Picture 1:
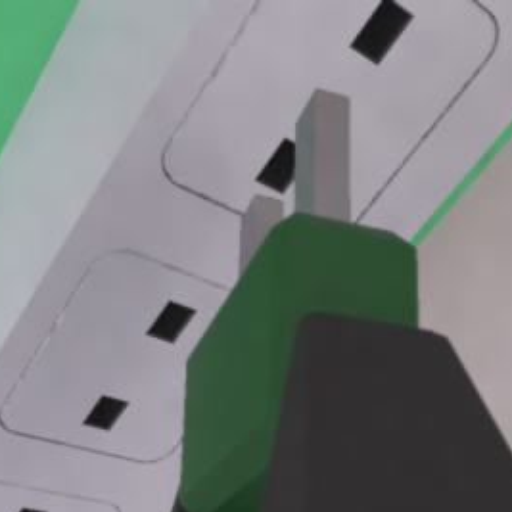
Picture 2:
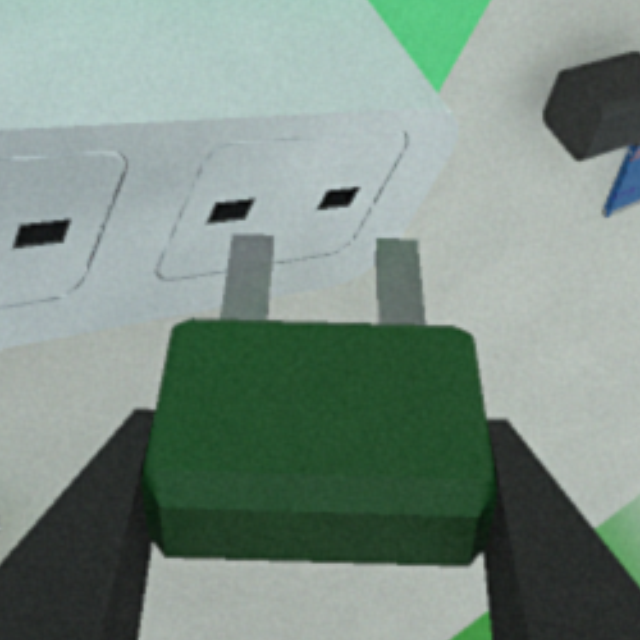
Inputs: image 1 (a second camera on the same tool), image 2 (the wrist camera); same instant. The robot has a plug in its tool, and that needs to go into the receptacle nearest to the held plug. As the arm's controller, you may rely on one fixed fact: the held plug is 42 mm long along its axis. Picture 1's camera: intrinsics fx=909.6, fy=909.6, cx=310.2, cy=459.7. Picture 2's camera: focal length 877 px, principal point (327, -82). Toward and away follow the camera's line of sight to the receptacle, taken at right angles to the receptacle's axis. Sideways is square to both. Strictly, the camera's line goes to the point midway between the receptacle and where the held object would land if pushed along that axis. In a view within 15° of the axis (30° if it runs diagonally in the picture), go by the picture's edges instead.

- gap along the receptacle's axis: 15.4 mm
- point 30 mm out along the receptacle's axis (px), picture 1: (408, 235)
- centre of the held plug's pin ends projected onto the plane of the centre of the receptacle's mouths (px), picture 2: (285, 167)
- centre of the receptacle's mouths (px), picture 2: (286, 204)

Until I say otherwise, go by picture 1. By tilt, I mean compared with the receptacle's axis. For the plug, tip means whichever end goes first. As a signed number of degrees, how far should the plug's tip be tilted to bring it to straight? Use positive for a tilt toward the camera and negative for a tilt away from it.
-14°

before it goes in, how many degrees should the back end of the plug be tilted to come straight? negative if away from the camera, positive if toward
+14°
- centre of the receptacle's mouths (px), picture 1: (330, 102)

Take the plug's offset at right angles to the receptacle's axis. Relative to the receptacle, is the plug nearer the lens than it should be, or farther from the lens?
Nearer

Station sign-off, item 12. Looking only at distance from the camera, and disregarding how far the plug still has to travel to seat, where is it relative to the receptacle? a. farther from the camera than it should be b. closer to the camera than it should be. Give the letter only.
b

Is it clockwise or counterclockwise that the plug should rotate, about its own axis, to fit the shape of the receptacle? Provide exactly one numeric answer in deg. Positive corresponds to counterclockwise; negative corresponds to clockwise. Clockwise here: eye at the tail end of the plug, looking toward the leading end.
-21
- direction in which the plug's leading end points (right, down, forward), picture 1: [0.01, -0.96, 0.28]

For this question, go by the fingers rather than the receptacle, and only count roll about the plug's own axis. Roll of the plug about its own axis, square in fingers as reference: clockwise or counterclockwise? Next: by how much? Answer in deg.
0 degrees
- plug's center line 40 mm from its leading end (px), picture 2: (318, 523)

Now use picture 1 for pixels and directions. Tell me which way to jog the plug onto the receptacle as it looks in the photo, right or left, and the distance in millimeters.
Right, 8.1 millimeters
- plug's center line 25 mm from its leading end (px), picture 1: (285, 353)
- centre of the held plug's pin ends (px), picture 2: (324, 243)
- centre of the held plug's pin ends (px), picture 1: (289, 161)
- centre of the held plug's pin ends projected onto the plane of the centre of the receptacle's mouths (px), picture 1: (257, 96)
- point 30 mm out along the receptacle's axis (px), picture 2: (366, 362)
